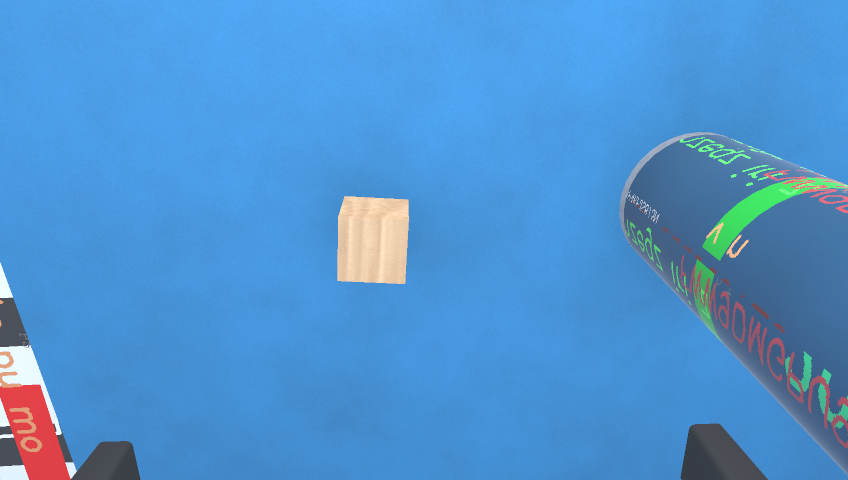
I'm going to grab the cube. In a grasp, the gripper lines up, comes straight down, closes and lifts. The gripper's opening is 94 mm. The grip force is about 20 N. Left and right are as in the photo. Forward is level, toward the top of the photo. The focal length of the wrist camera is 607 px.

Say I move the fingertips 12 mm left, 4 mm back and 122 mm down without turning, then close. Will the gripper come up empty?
No.
